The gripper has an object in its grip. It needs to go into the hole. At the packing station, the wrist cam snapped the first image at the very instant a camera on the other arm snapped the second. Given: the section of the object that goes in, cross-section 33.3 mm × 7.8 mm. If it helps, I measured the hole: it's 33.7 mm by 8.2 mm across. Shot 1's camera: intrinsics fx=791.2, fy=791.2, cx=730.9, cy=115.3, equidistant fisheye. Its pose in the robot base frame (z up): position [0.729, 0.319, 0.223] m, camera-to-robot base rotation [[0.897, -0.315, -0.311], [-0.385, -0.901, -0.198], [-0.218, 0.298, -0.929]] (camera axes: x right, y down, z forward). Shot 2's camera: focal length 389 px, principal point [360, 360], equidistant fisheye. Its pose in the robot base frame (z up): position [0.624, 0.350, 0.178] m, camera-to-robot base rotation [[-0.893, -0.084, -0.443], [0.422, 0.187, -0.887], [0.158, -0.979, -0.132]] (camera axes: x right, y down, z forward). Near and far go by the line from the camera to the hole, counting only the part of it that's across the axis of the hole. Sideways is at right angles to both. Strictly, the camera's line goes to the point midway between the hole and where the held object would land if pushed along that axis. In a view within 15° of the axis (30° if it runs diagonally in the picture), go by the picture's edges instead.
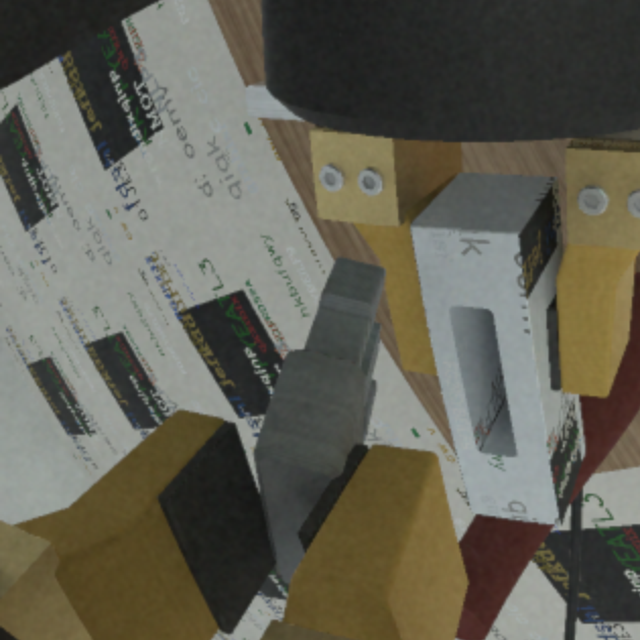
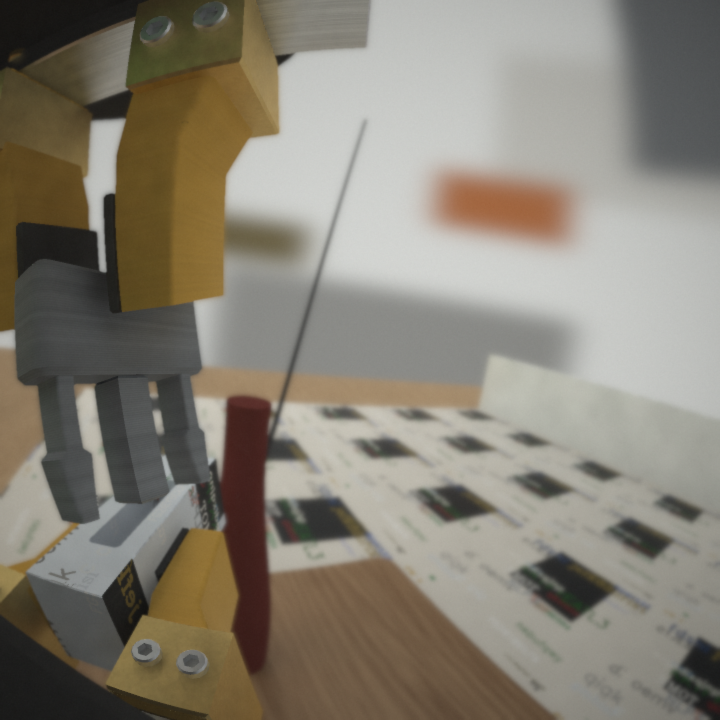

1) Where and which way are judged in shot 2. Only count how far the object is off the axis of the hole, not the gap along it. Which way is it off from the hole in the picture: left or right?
Right
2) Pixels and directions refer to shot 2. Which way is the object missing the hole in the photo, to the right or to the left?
It's missing it to the right.
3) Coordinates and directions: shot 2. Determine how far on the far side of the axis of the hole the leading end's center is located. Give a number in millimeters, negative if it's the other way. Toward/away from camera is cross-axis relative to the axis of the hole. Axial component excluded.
-23.9
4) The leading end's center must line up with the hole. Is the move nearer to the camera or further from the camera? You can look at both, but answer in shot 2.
further
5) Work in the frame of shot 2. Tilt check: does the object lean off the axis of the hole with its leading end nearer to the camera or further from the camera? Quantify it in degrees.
16.8 degrees nearer
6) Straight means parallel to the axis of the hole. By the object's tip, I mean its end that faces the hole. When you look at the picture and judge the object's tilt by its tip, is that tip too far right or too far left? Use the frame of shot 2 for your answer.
The tip is too far right.
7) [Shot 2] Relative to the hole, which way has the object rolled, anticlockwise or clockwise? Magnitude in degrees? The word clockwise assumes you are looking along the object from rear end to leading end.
18.8 degrees clockwise
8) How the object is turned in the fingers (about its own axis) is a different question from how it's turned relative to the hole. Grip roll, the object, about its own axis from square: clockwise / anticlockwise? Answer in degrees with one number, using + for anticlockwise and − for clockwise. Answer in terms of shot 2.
-19.1
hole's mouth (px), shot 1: [484, 386]
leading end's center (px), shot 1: [357, 329]
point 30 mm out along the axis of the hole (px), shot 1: [423, 502]
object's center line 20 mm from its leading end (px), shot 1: [329, 429]
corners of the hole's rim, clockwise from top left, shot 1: [447, 304], [492, 309], [518, 458], [477, 452]
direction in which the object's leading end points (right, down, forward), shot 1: [-0.13, -0.51, 0.85]
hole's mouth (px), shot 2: [138, 508]
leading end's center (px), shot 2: [142, 499]
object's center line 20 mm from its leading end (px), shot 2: [120, 384]
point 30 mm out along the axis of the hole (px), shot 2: [117, 382]
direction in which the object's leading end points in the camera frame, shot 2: [0.20, 0.98, -0.08]
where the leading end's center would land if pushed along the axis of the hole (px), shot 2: [158, 562]
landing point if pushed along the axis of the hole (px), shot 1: [391, 288]
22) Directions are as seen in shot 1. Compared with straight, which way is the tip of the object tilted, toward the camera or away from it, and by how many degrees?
Toward the camera, 3.7°
